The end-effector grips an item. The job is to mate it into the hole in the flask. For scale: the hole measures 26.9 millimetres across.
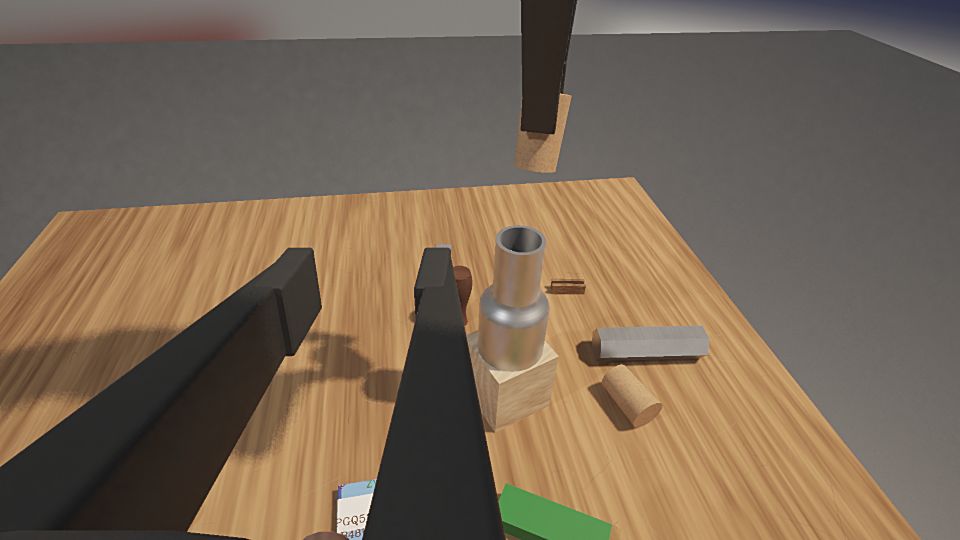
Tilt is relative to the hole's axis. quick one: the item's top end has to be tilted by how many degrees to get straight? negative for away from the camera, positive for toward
+19°
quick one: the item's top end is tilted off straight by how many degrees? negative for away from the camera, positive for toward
-19°
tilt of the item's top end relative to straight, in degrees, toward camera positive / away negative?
-19°
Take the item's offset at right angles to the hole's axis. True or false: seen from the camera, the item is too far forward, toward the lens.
False
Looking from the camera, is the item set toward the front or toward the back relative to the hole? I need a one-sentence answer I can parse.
It is set toward the back.
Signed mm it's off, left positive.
-4.0 mm
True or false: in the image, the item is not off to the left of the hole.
True
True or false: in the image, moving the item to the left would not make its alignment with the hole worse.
True
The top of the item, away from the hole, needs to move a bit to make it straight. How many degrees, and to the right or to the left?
3° to the left
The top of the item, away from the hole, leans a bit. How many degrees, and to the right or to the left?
3° to the right
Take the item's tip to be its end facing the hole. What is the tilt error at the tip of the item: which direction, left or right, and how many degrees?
Left, 3°
